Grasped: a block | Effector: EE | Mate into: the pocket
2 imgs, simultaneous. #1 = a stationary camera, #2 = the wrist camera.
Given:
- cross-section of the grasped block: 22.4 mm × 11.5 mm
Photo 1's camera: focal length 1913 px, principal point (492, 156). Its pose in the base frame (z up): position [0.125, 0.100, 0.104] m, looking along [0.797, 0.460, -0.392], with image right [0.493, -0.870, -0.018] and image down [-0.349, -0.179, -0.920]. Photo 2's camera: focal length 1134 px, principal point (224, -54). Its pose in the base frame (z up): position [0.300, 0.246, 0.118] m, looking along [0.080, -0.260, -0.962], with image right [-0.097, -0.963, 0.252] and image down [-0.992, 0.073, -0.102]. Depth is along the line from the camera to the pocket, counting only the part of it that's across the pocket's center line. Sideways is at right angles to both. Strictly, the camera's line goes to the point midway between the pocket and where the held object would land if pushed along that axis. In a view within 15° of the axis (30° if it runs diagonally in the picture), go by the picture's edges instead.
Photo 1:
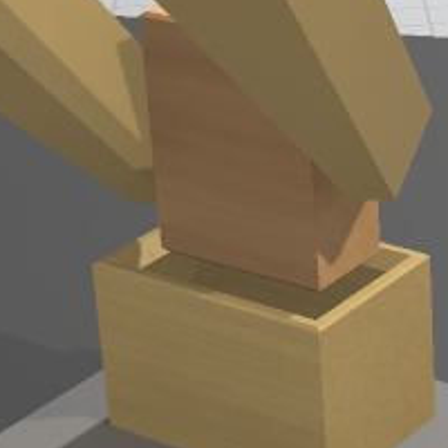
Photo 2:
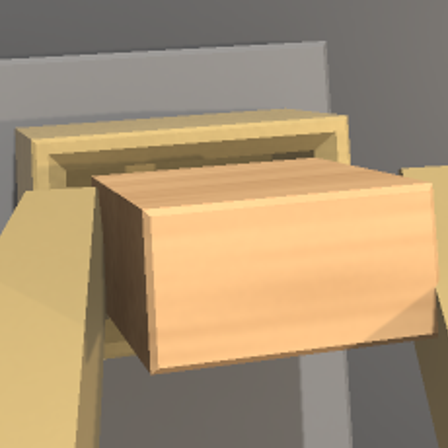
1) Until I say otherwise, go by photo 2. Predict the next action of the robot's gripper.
Move the block 1.2 mm toward the bottom of the picture. Then guide it straight in.
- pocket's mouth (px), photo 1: (260, 257)
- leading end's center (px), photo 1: (270, 253)
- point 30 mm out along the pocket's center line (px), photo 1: (242, 6)
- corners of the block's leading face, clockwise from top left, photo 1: (167, 250), (226, 217), (374, 256), (318, 292)
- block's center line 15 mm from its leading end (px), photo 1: (261, 130)
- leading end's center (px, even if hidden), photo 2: (208, 225)
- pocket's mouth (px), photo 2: (202, 236)
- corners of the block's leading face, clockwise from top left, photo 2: (96, 180), (309, 162), (316, 269), (101, 293)
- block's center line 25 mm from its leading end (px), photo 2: (284, 267)
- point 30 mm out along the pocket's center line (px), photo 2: (299, 296)
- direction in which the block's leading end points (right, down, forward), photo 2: [-0.24, 0.11, 0.96]
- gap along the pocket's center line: 0.3 mm
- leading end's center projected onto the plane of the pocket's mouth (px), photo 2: (207, 225)
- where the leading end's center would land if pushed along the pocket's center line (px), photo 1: (270, 255)

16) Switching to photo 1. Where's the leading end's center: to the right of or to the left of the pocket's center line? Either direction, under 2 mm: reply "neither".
neither

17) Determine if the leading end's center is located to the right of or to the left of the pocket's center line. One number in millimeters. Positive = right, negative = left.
+1.1
